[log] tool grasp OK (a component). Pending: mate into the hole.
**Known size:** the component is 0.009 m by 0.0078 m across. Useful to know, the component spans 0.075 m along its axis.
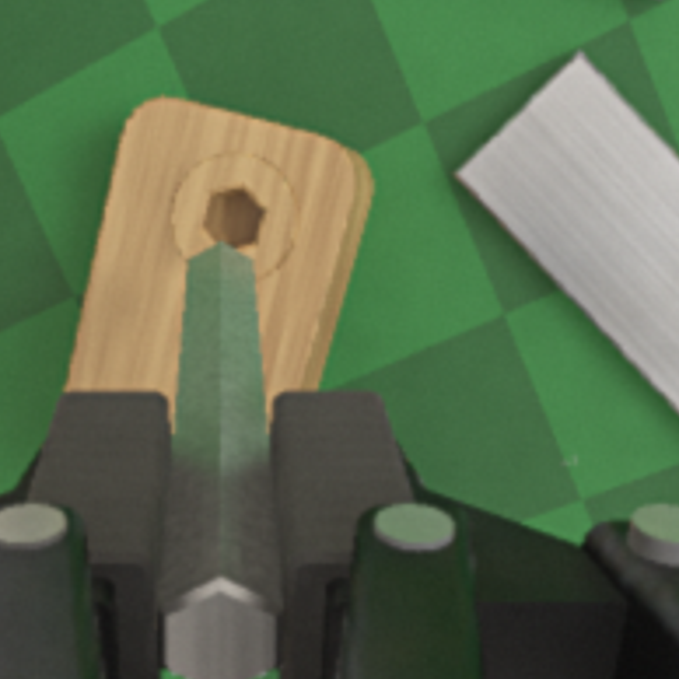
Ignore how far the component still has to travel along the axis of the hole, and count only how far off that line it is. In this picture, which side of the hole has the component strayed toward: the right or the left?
It has strayed toward the right.
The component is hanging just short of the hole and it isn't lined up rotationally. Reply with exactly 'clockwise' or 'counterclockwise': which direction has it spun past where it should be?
counterclockwise
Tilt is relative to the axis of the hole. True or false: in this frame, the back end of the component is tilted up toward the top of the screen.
False
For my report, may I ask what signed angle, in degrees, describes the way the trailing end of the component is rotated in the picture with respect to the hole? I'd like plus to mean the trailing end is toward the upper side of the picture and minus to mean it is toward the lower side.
-15°
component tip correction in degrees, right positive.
14
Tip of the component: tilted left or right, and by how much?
Left by 14°
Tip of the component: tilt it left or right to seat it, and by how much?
Right by 14°
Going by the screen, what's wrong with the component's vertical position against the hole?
It's low
